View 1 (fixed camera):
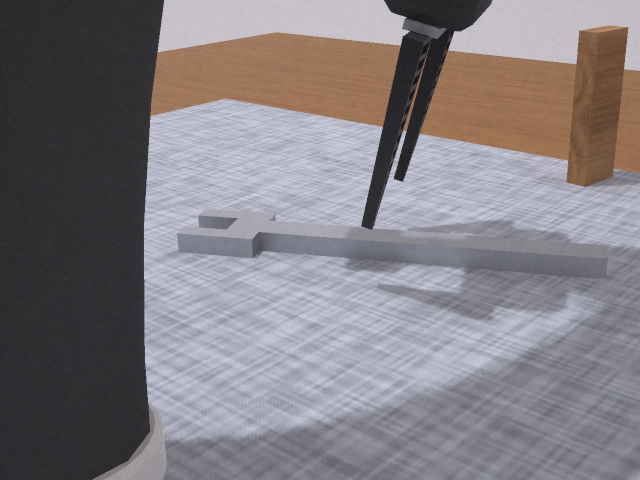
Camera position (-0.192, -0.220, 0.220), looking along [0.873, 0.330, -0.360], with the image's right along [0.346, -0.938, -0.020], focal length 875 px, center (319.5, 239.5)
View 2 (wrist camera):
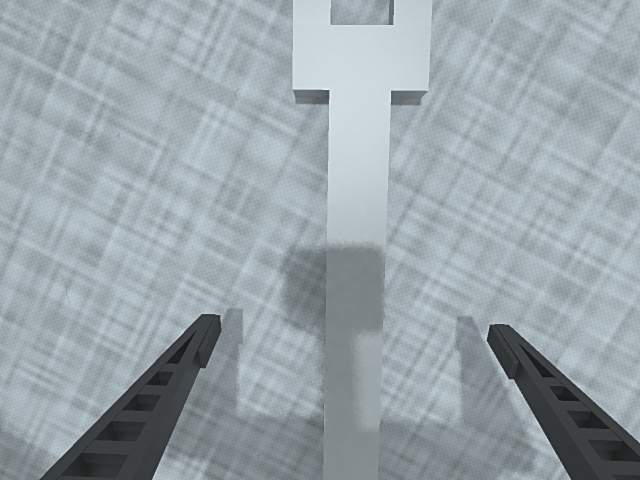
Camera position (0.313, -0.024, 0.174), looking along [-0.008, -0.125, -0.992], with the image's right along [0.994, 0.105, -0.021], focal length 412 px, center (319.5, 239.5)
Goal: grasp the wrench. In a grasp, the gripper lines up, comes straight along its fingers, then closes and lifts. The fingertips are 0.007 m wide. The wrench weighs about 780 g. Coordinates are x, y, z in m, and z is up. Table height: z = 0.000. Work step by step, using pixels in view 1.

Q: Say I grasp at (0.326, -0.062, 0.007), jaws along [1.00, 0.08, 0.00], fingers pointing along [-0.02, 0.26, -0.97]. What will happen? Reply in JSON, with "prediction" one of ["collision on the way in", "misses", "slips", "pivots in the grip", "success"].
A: Open fingertips: (355, 270) and (385, 221)
Their height above the table: 0.007 m
Way in: clear.
The fingers overlap it by 0.008 m from their tips.
Width at the pads: 0.023 m
Once gripped, the pads press on it head-on.
Weight: about 780 g
Center of mass: (368, 243)
The pads can hold that.
Answer: {"prediction": "success"}
